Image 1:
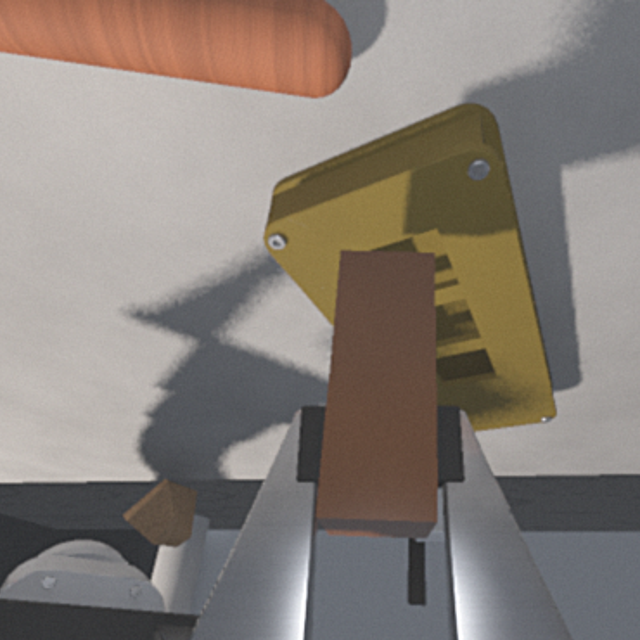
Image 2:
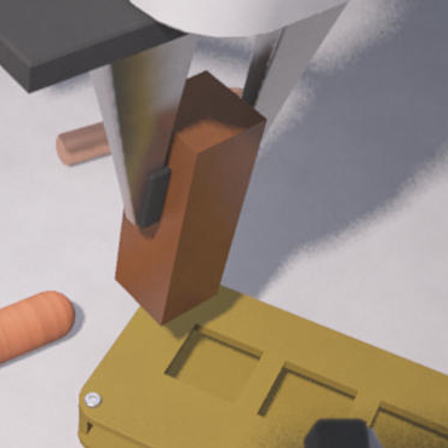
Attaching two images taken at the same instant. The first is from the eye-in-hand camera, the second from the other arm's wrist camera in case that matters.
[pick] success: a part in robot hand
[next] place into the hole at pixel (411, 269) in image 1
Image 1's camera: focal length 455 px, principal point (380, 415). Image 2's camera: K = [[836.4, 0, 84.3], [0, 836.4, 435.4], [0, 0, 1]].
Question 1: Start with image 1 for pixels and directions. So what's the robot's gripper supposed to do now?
Tilt the part's back end 3° toward the viewer, pivoting on its tip. Roll it 24° anticlockwise, as seen from its back end. Move the part 7 mm to the right and 18 mm away from the viewer. Then push it straight in.

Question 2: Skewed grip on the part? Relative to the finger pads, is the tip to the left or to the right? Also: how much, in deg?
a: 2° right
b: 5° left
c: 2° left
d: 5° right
a
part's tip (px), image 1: (386, 282)
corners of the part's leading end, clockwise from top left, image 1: (340, 250), (434, 252), (426, 309), (346, 307)
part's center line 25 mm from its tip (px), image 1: (383, 370)
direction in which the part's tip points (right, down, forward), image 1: [0.04, -0.92, 0.39]
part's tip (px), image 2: (165, 286)
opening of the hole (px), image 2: (214, 362)
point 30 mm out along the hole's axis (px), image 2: (230, 294)
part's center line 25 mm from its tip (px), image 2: (178, 224)
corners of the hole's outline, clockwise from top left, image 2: (195, 323), (264, 351), (234, 404), (163, 373)
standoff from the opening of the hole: 22 mm
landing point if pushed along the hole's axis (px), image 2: (158, 336)
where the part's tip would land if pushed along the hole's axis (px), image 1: (389, 219)

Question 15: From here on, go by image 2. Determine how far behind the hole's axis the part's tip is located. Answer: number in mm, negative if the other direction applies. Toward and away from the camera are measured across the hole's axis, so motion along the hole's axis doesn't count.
7

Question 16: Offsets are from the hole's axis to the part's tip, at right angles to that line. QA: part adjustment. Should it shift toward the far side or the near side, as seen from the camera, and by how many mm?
Near side, 7 mm
